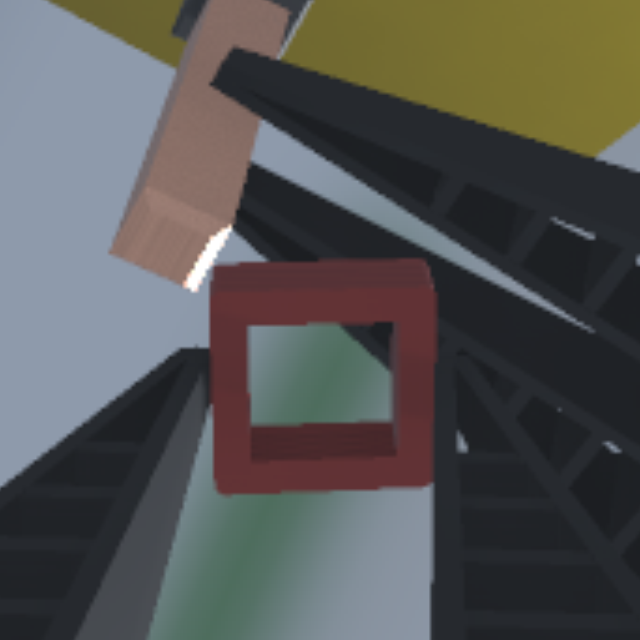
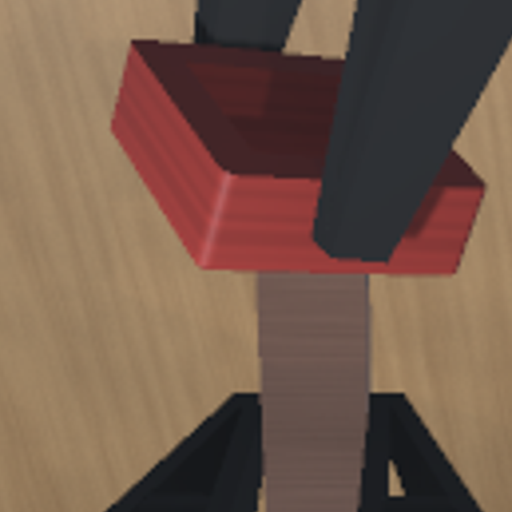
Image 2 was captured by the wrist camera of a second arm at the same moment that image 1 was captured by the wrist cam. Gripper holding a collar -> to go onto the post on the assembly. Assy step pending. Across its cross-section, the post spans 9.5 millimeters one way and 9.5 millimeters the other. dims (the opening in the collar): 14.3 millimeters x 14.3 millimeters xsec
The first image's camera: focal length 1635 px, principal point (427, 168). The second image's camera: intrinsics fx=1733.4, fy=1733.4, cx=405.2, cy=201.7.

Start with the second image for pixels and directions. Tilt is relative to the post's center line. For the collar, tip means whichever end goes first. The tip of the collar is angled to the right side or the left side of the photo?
It is angled to the left side.
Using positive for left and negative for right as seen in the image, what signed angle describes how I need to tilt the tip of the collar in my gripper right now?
-17°
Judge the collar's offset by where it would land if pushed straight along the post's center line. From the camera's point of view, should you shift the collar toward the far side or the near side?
The far side
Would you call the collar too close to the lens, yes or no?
Yes
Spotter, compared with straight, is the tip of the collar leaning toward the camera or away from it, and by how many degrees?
Away from the camera, 2°
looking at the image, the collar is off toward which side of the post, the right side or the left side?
the left side
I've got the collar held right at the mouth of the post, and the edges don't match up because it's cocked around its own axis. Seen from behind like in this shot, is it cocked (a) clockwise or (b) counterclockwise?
b
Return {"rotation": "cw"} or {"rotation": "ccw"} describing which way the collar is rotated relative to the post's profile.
{"rotation": "ccw"}
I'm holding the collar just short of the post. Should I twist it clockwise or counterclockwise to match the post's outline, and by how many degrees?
Clockwise, 27 degrees.
